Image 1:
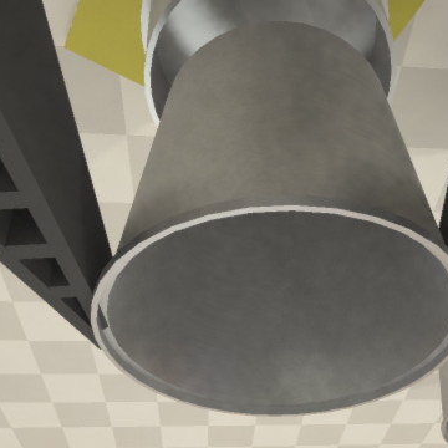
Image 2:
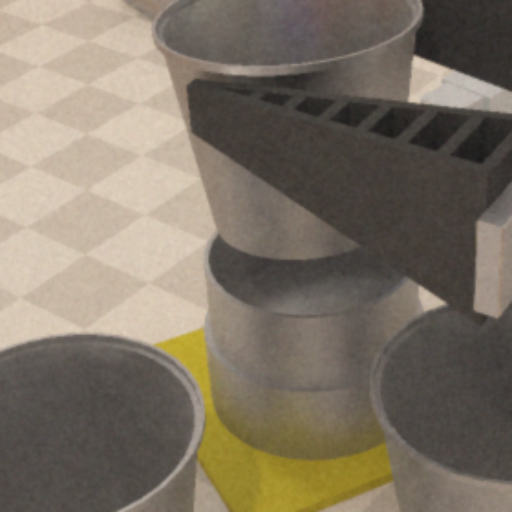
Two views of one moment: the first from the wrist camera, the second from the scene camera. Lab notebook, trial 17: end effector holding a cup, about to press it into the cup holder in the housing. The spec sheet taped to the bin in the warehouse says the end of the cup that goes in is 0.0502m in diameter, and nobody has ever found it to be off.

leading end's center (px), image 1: (276,128)
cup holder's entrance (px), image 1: (271,91)
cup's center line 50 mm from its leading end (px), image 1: (281,306)
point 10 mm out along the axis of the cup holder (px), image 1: (274,117)
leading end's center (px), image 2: (306,212)
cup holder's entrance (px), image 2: (311,251)
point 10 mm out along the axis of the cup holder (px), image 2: (309,222)
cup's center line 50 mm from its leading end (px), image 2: (289,41)
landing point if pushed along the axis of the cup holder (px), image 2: (308,251)
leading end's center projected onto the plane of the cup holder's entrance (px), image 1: (272,95)

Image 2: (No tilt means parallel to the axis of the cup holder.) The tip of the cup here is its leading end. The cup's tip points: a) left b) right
b

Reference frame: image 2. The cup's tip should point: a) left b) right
a

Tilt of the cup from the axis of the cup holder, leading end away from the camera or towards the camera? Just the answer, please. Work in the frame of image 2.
towards

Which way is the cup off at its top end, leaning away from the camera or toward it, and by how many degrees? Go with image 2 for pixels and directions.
Away from the camera, 5°
